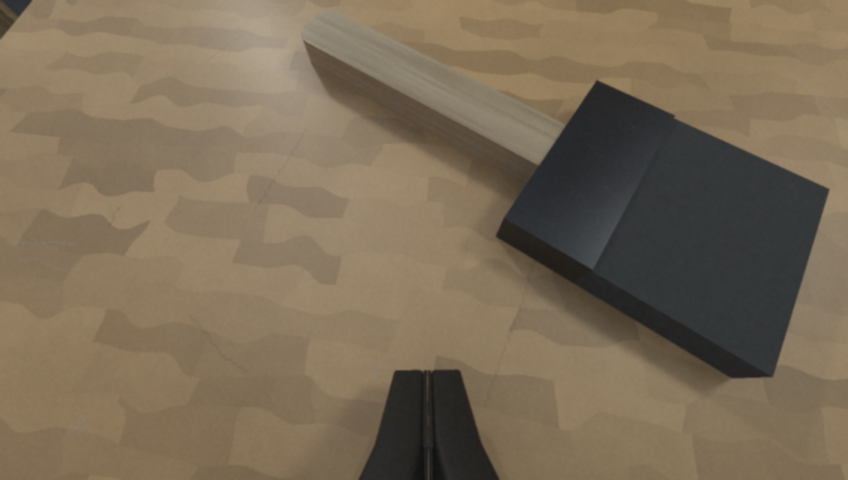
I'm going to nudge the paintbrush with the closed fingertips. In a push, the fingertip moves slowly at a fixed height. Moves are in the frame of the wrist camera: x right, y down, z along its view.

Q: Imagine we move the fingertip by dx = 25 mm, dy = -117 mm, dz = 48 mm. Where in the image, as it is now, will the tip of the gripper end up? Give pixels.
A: (493, 26)

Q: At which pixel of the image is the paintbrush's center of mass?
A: (567, 166)

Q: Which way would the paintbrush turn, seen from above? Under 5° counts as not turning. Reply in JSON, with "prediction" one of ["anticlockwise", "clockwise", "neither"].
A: {"prediction": "clockwise"}
